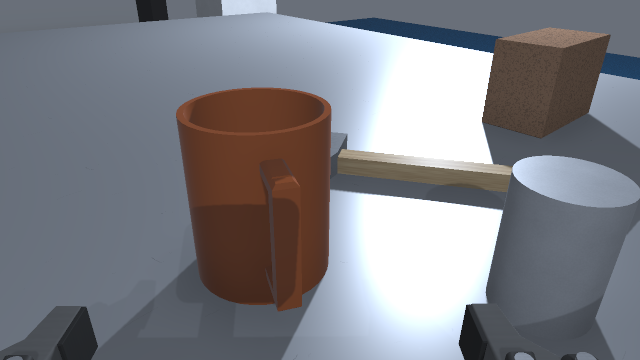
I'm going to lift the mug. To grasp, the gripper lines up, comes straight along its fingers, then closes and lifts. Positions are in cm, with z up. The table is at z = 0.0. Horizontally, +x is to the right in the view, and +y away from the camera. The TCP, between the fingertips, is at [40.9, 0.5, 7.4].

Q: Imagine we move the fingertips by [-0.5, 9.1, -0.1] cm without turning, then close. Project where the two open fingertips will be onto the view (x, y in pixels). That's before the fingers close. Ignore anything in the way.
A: [170, 186] and [397, 185]

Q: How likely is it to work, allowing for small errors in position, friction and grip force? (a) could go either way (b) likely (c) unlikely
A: b

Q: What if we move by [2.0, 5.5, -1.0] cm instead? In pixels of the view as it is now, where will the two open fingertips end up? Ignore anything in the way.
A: [207, 245] and [468, 244]

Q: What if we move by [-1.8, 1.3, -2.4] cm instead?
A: [73, 350] and [388, 347]
